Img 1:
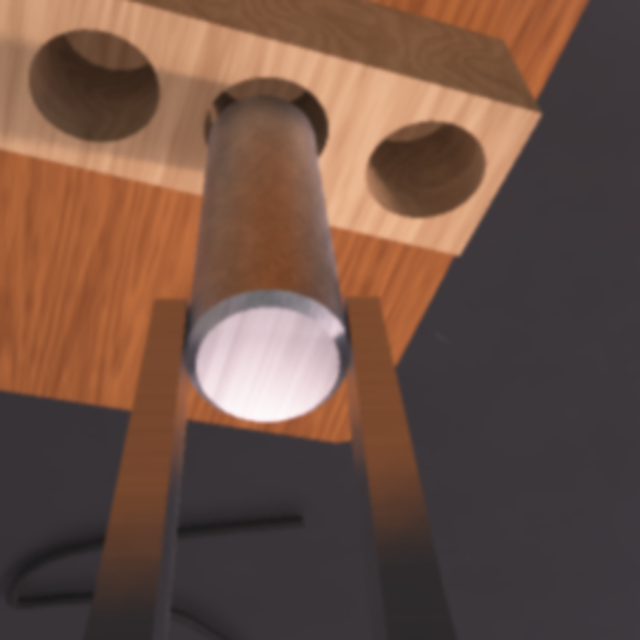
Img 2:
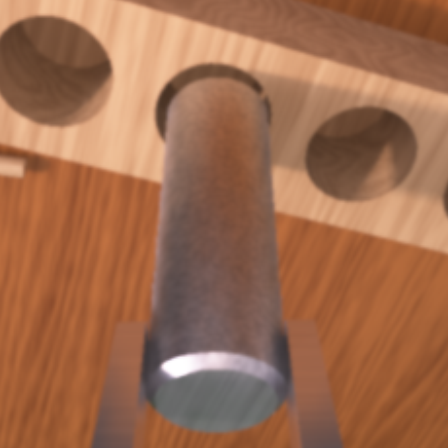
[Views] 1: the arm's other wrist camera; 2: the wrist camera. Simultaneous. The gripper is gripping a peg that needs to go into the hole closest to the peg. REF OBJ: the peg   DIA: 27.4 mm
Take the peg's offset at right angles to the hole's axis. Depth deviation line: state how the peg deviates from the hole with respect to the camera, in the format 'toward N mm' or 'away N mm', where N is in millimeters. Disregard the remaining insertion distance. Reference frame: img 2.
toward 2 mm
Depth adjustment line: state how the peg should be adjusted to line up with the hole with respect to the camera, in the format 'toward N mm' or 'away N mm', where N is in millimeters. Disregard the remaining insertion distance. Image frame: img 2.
away 2 mm
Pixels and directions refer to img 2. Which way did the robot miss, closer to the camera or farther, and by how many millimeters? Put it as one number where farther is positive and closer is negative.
-2 mm
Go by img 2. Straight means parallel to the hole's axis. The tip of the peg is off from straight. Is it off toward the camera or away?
toward
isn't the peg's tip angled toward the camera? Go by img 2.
yes
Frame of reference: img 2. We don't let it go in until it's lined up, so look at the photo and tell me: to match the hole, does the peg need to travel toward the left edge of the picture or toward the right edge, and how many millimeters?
Toward the left edge, 1 mm
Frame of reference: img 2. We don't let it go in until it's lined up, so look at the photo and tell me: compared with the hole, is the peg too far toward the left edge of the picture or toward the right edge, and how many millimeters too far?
Toward the right edge, 1 mm
